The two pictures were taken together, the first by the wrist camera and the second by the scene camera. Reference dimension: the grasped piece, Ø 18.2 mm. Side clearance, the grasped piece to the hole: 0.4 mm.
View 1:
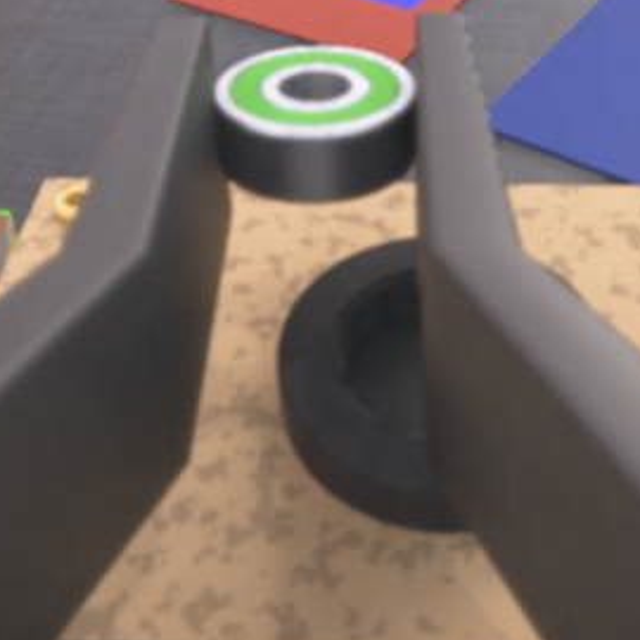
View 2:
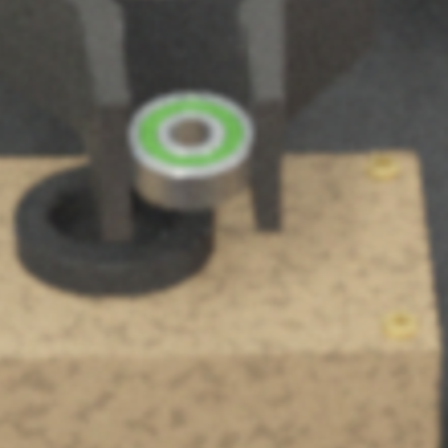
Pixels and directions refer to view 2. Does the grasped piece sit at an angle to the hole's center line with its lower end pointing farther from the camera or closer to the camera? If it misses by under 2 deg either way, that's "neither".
Farther
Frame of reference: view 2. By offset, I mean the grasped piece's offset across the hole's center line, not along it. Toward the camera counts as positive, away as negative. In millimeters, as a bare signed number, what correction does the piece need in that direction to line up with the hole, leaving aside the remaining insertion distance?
-10.6
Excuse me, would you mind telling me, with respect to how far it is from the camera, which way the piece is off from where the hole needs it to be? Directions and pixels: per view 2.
Too near the camera
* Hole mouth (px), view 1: (441, 345)
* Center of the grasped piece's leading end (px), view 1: (316, 152)
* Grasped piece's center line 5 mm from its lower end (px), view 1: (315, 103)
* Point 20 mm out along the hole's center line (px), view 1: (445, 174)
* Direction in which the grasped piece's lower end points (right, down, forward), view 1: [0.01, 0.89, 0.45]
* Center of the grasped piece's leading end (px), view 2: (191, 168)
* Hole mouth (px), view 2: (114, 211)
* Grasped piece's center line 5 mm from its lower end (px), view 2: (191, 142)
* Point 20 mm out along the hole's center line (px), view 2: (111, 96)
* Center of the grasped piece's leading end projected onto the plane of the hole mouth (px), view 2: (192, 248)
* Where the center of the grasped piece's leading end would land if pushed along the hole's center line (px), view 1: (324, 261)
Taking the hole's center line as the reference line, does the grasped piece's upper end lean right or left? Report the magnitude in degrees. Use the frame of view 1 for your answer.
Right, 1 deg
